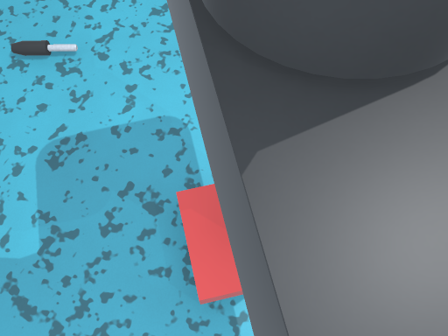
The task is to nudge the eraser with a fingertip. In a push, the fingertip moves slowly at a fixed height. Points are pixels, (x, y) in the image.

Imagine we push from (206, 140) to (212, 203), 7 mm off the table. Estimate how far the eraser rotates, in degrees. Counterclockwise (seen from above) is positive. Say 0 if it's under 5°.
0
